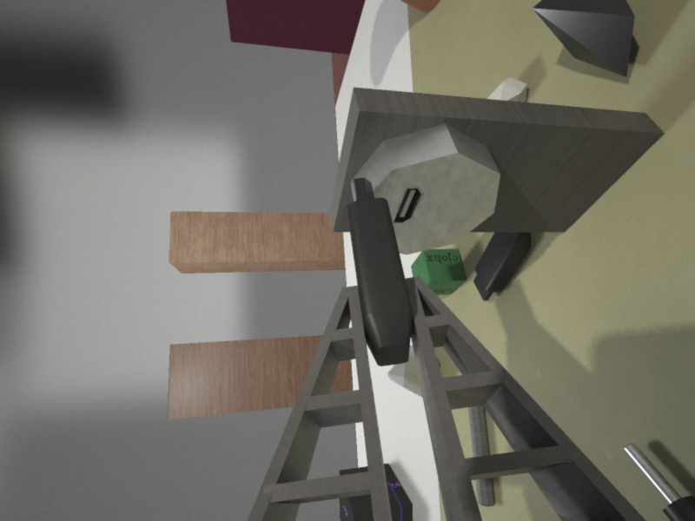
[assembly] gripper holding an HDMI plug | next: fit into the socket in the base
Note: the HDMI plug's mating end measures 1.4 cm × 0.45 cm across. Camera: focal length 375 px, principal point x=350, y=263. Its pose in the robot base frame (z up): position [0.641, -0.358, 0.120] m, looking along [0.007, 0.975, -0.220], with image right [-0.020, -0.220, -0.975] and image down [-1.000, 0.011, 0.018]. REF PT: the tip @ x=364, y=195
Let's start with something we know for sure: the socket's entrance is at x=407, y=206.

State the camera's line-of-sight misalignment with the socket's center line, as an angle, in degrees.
51 deg

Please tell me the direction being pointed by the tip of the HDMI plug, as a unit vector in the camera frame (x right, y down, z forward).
[-0.11, -0.83, 0.55]

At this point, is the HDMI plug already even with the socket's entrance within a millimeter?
Yes

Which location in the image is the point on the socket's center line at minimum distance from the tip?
x=408, y=206

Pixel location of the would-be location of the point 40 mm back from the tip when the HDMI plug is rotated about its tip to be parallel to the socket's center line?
x=393, y=332

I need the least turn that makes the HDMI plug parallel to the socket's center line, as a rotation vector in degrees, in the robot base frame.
[1, -1, 0]

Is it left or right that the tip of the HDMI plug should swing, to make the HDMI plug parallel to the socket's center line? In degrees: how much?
Left, 1 deg

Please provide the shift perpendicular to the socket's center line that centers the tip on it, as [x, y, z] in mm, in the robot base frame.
[-2.3, 3.4, -14.0]

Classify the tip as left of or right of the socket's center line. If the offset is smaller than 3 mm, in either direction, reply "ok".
Left

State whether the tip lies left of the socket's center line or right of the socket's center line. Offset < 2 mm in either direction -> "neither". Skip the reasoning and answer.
Left

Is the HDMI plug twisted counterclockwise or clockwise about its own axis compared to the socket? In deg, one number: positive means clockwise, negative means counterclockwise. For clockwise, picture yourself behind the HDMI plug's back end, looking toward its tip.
-16

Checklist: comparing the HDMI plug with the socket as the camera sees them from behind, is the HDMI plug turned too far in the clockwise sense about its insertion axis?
No

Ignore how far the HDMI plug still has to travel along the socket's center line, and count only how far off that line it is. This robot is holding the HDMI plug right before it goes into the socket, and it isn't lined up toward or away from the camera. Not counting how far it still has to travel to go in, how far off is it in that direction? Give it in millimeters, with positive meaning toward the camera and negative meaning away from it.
+9.5 mm

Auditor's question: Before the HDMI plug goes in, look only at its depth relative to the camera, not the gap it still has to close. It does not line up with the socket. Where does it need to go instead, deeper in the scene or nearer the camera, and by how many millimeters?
Deeper in the scene, 9.5 mm
